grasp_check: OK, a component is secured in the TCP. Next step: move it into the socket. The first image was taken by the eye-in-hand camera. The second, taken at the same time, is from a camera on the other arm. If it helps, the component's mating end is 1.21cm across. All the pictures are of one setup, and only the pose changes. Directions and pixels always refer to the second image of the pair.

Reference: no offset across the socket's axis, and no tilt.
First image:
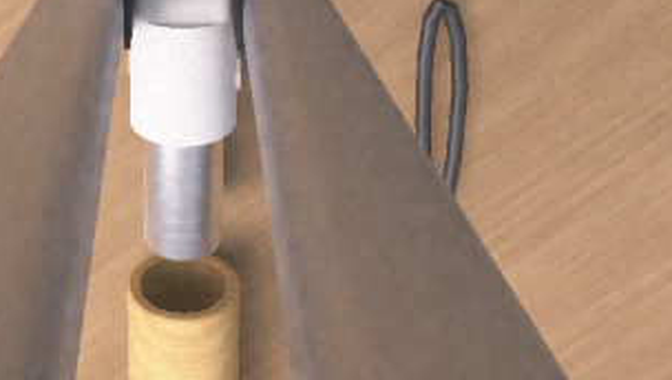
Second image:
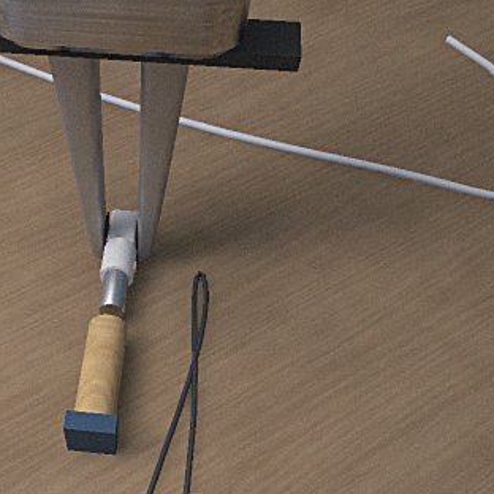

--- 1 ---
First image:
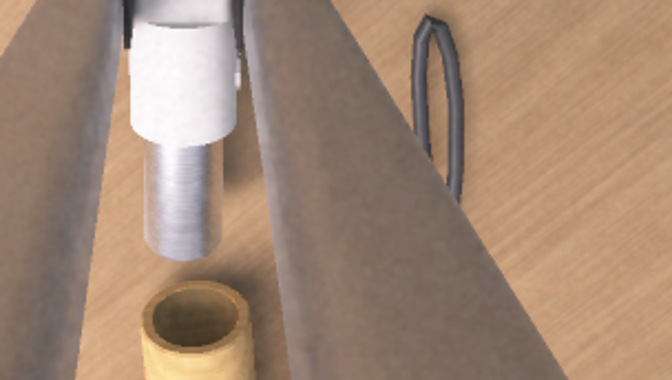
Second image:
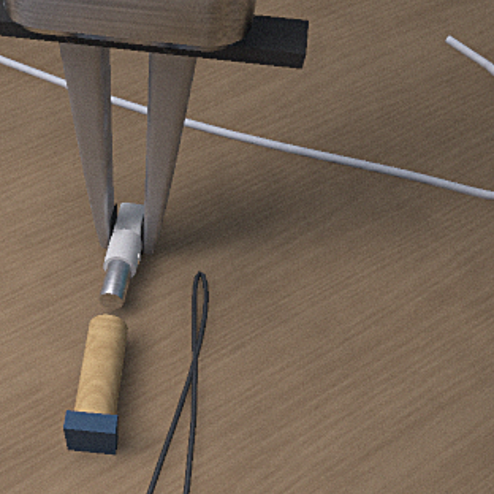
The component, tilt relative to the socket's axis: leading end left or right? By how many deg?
4° left

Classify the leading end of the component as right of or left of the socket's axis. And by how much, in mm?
0.8 mm left

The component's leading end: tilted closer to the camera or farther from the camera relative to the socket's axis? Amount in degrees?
0°

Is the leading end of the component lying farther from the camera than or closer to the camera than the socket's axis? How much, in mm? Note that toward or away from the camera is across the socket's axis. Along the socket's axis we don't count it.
0.1 mm farther
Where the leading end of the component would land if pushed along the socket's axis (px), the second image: [107, 325]

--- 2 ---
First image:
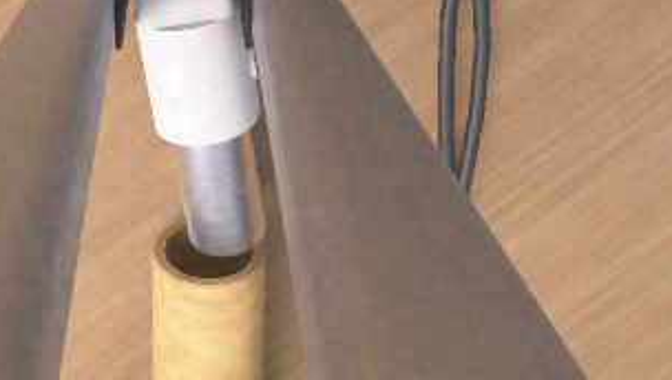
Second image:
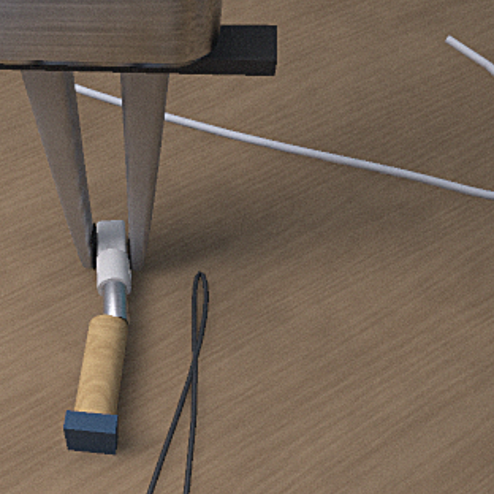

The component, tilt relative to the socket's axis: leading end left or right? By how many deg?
9° right

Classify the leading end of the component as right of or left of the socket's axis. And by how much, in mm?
3.2 mm right

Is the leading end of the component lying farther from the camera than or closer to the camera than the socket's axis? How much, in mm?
0.6 mm farther
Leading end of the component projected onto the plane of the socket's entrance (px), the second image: [115, 327]
